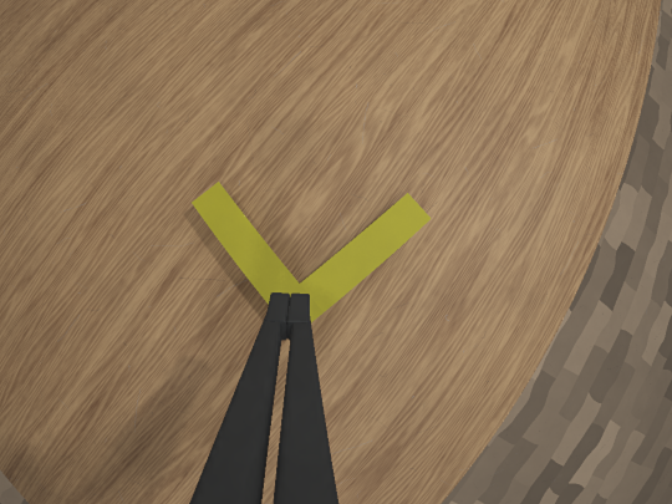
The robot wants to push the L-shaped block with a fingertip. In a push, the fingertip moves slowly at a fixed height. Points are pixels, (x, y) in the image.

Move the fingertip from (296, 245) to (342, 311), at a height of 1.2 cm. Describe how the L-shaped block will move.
It slides along with almost no turn.
